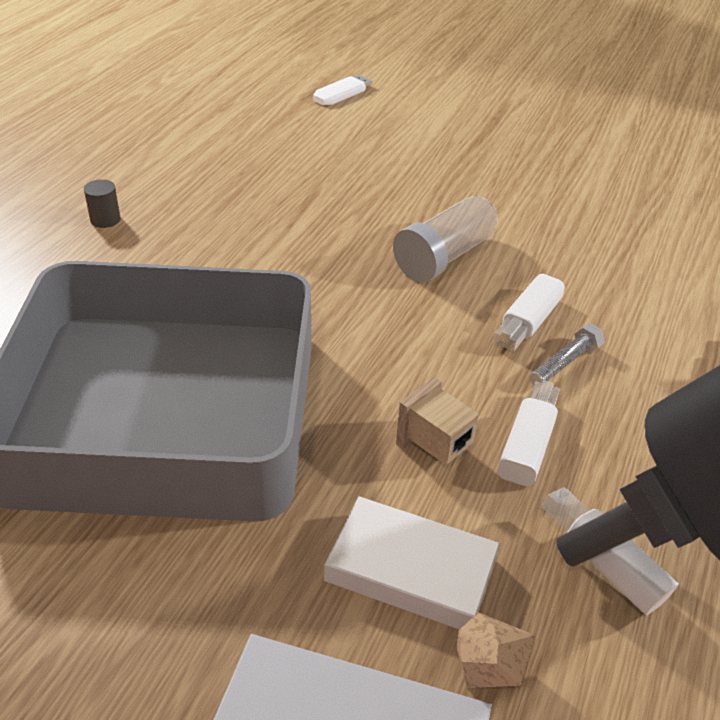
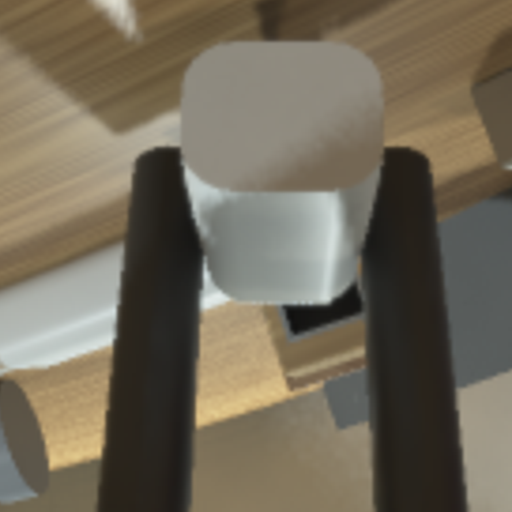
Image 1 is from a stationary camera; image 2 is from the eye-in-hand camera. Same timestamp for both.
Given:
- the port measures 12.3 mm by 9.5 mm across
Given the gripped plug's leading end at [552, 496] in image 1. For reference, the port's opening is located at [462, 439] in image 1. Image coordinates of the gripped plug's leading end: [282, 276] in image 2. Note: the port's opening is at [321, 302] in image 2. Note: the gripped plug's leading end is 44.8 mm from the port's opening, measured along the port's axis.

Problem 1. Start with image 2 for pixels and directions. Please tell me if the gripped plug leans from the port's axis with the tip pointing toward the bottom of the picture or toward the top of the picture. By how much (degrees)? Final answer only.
down, 7 deg
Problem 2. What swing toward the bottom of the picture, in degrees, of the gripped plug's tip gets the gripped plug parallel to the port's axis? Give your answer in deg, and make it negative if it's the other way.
-7
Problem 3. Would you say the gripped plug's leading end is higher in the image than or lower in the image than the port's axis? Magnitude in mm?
lower, 1 mm
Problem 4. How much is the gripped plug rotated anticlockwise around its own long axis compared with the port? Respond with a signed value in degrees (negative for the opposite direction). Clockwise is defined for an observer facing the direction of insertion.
-18
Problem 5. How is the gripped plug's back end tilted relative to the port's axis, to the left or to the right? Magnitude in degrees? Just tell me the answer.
right, 6 deg
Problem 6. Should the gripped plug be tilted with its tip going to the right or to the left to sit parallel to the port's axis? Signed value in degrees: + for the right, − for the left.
+6
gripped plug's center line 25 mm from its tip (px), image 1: [599, 540]
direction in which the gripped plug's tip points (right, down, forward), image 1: [-0.61, -0.60, 0.51]
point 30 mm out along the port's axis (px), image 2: [306, 283]
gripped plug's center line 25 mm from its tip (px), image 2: [282, 221]
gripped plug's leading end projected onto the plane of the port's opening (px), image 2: [310, 307]
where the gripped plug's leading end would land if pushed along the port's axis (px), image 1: [465, 437]
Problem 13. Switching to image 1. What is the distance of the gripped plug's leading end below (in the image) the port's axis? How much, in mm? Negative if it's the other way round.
-2
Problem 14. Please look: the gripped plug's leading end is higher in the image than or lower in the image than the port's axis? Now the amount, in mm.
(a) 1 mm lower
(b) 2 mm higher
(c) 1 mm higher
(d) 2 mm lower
b
